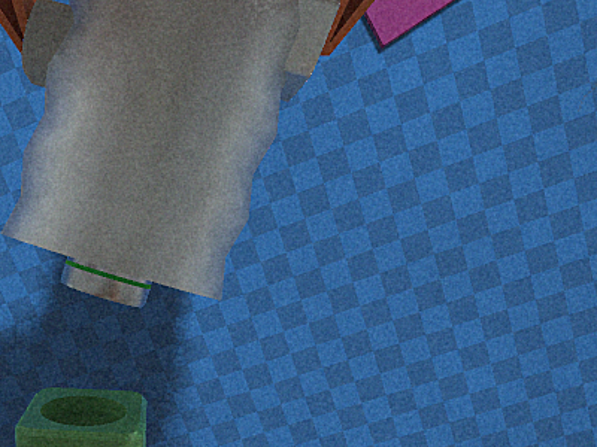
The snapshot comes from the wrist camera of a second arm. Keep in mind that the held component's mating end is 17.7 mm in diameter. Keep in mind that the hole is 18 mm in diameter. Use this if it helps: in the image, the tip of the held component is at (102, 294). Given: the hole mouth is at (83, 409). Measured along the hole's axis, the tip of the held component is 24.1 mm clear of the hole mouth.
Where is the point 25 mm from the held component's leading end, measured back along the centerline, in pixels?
(139, 173)
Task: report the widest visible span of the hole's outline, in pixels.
86 px
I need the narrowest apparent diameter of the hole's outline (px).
30 px
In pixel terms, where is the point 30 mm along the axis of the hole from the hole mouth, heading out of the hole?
(84, 266)
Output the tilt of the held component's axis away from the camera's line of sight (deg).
86°
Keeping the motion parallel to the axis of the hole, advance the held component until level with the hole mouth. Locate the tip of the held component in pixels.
(100, 407)
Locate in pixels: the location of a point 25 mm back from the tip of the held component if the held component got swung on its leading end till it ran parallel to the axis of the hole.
(104, 166)
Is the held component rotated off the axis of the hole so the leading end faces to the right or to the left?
left
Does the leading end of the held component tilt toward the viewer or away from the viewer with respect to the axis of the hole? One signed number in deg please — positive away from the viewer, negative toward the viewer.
-5
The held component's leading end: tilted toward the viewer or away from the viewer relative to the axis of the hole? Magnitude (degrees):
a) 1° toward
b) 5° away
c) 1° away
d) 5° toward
d
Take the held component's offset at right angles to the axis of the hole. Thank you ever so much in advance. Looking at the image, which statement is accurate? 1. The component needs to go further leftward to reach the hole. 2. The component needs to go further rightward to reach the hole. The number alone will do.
1
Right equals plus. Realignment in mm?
-3.5 mm
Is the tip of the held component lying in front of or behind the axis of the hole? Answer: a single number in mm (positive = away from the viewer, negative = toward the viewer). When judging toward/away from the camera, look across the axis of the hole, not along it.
+1.3
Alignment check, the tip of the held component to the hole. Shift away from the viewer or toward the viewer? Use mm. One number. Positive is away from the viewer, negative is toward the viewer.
-1.3
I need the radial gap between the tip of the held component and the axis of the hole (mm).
3.7 mm
